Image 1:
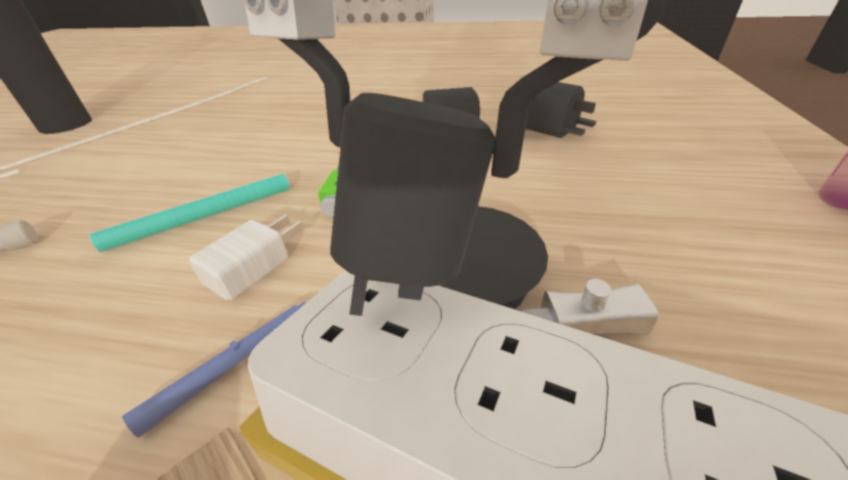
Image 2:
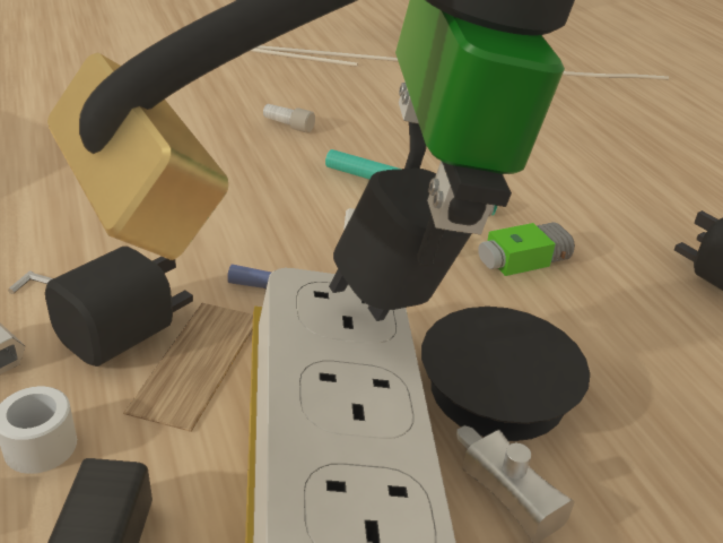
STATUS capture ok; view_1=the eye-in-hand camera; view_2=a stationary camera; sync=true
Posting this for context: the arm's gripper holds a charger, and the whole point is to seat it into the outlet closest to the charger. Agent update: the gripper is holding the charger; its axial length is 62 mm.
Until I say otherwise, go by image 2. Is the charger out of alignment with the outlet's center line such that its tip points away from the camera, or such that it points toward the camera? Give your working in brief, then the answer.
If it were straight, the charger would be seen about 54° from end-on
It's seen about 50° from end-on
Its tail end leans 54 - 50 = 4° toward the camera, so its tip points away from the camera
Answer: Away
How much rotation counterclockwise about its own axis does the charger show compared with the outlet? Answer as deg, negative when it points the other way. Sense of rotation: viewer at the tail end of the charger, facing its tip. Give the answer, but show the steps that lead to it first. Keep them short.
Across its tip, its midline runs from (353, 283) to (379, 321)
Matched to the outlet, that would run from (365, 283) to (368, 321)
So it's rolled about 29° counterclockwise
Answer: 29
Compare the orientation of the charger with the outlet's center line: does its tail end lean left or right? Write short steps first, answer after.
Tip at (366, 302)
50 mm back along its center line: (413, 219)
If it were straight, that would be at (395, 206)
The difference has a component of 20.5 px right
At about 2.48 px/mm, that's 20.5 / 2.48 = 8.3 mm
Its tail end leans asin(8.3 / 50) = 10° that way, so its tip points left
Answer: Right
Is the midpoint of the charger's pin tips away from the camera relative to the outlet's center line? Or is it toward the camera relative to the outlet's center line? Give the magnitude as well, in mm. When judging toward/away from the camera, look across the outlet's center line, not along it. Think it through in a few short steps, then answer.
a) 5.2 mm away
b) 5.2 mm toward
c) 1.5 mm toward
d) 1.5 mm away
Image 2: tip at (366, 302), outlet at (346, 311)
Image 1: tip at (387, 293), outlet at (375, 322)
Let g be the gap along the axis, d the offset away from image 2's camera, and s the offset to the right in image 2
s ≈ 7.3 mm
In image 2 it looks 6.4 mm out along the axis: 0.79 g + 0.61 d - 0.01 s = 6.4
In image 1 it looks 4.6 mm across the axis (right is positive): -0.65 d + 0.76 s = 4.6
Solving: g = 7.1 mm, d = 1.5 mm
Answer: d
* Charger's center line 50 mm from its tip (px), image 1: (414, 150)
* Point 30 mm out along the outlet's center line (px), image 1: (371, 246)
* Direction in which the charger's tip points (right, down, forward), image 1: [-0.20, 0.88, 0.43]
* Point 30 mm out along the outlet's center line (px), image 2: (362, 257)
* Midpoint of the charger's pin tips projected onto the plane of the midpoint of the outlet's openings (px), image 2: (362, 314)
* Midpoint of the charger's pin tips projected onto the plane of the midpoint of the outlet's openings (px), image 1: (387, 309)
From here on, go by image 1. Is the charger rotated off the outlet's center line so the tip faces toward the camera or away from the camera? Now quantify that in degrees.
Toward, 3°
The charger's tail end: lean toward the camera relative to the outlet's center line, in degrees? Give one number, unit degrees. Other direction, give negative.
-3
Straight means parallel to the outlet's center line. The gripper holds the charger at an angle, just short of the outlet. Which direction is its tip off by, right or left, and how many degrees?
Left, 10 degrees
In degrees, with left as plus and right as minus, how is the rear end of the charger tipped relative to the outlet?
-10°
